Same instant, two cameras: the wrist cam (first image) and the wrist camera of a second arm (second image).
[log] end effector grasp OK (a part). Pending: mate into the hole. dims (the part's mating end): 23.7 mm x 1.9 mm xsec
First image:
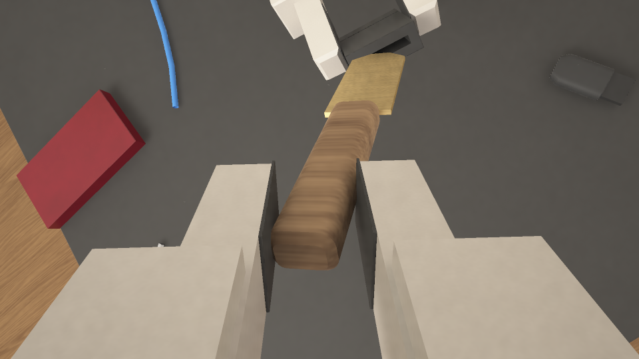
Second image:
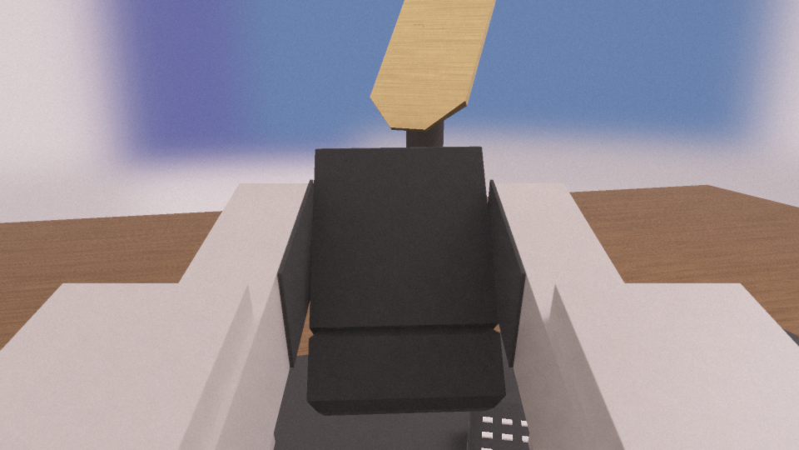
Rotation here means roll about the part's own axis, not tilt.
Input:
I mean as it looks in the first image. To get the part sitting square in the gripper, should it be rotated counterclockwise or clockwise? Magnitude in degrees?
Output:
clockwise, 9°
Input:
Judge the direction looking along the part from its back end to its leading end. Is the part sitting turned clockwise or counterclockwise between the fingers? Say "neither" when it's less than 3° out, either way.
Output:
counterclockwise
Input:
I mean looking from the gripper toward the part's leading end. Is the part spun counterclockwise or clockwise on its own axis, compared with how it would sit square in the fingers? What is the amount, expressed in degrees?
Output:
counterclockwise, 9°
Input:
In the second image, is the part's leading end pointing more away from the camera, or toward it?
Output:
toward
